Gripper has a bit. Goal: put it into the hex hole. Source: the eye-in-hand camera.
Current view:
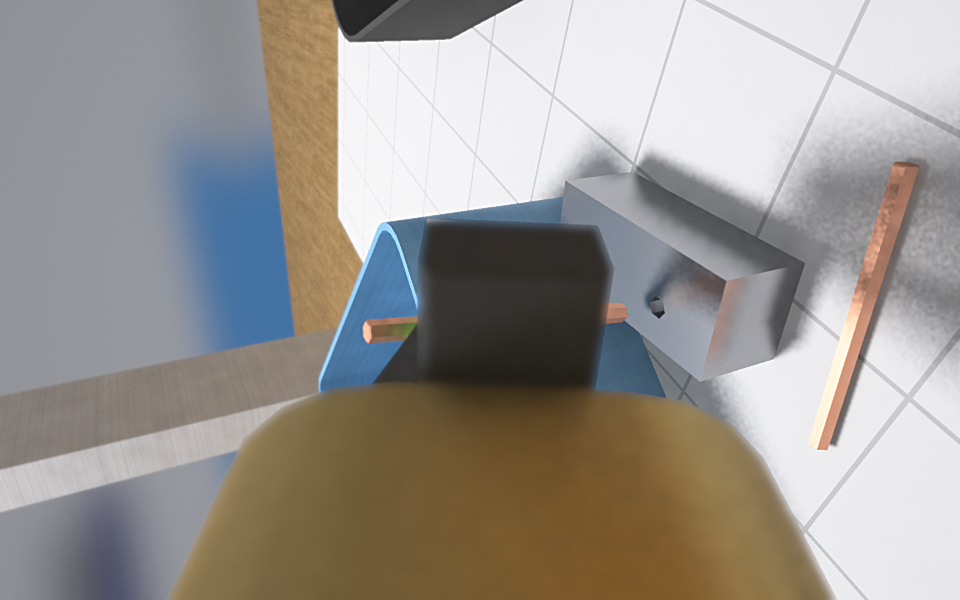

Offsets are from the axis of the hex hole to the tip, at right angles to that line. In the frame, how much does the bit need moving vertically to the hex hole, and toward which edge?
0.8 mm, toward the bottom edge
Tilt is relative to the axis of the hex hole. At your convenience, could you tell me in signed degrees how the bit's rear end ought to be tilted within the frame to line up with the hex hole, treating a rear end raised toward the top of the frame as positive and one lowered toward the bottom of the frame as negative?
-7°
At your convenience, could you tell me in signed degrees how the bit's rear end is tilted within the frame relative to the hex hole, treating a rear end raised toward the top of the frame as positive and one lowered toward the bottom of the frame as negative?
+7°
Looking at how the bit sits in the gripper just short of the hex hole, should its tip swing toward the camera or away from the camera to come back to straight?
Its tip should swing 5° toward the camera.
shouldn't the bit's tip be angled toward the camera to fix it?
yes
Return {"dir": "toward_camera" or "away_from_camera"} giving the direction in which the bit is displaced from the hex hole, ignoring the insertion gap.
{"dir": "away_from_camera"}
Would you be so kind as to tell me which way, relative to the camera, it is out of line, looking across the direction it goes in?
Away from the camera
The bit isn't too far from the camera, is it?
Yes, it is.
